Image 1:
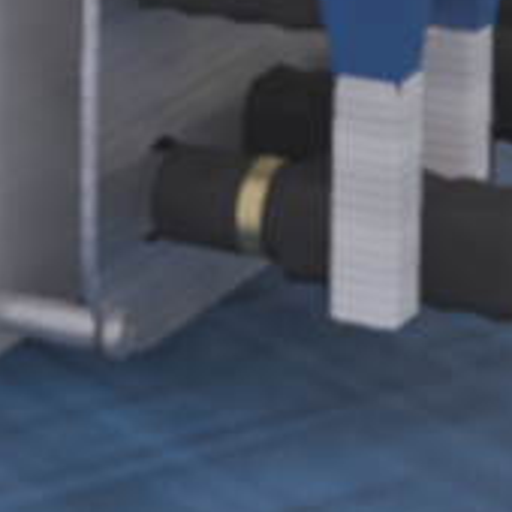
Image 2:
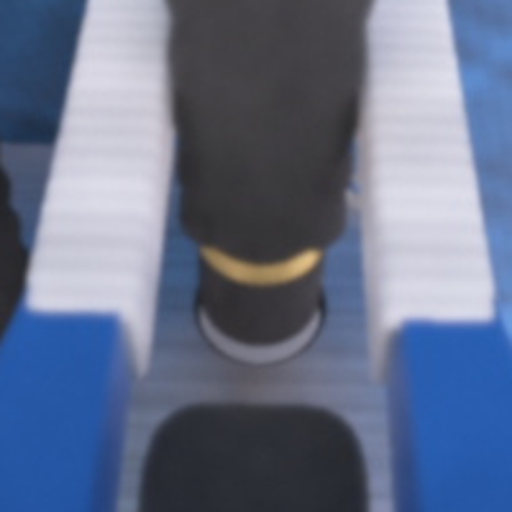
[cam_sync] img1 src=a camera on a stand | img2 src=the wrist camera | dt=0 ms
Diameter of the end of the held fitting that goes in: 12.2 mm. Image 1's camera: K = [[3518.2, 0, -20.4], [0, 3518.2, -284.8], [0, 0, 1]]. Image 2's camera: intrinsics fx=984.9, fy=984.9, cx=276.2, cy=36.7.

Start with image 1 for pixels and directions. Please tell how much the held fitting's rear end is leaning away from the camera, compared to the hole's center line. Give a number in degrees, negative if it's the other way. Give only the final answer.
0
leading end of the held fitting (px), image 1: [171, 191]
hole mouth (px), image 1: [158, 189]
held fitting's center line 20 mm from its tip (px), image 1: [321, 218]
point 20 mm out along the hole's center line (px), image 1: [308, 215]
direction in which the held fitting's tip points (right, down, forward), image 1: [-0.87, -0.10, 0.48]
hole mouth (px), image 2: [259, 303]
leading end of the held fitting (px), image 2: [260, 294]
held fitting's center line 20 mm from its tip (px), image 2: [263, 170]
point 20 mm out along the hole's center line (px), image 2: [262, 183]
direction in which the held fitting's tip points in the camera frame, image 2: [-0.03, 0.72, 0.70]
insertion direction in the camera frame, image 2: [-0.02, 0.72, 0.70]
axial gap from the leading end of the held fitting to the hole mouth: 0.18 cm
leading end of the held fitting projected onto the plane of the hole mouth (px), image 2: [259, 303]
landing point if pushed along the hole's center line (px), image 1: [158, 189]
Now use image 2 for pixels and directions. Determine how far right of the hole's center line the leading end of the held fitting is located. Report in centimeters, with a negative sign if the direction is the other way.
0.00
